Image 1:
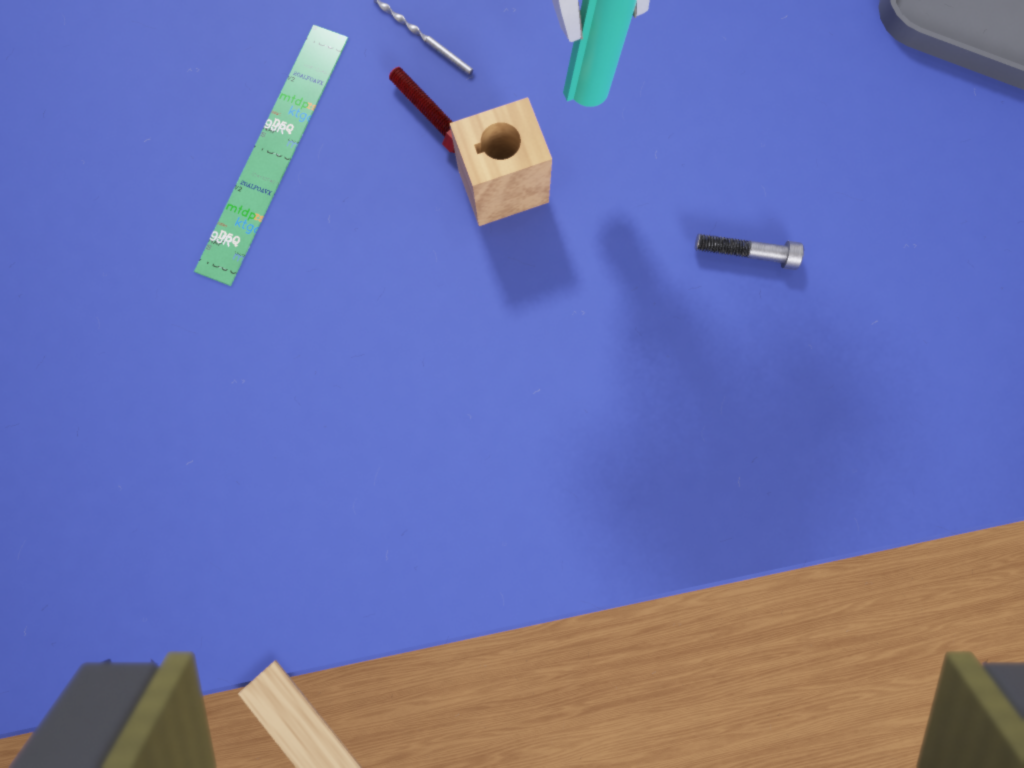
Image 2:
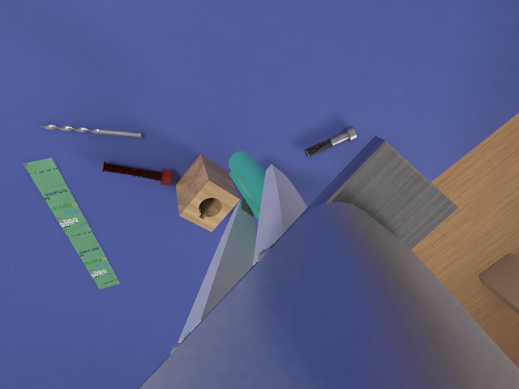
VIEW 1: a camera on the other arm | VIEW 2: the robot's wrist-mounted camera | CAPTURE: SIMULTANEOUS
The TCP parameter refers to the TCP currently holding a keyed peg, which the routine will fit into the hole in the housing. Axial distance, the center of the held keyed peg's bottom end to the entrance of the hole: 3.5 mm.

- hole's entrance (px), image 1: (500, 141)
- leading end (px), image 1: (588, 90)
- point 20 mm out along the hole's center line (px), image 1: (499, 116)
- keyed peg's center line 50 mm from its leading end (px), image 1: (610, 7)
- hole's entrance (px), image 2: (210, 207)
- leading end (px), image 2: (240, 162)
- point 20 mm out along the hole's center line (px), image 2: (214, 223)
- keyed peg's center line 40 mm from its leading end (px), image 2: (259, 186)
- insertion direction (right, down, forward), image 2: [-0.28, -0.51, 0.81]
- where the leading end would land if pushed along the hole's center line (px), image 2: (239, 160)
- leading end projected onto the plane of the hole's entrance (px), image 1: (587, 94)
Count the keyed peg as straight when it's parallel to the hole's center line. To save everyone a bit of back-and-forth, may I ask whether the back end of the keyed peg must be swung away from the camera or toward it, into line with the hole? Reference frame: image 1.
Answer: Toward
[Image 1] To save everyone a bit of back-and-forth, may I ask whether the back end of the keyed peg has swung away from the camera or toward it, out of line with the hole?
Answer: Away
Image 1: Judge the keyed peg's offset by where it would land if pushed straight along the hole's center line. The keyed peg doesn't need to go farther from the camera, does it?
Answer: No, it doesn't.
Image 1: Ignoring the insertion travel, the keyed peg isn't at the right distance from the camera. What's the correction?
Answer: Bring it closer to the camera.
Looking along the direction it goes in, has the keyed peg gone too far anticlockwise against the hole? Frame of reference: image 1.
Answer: Yes
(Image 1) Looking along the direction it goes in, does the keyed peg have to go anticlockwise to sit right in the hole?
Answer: No
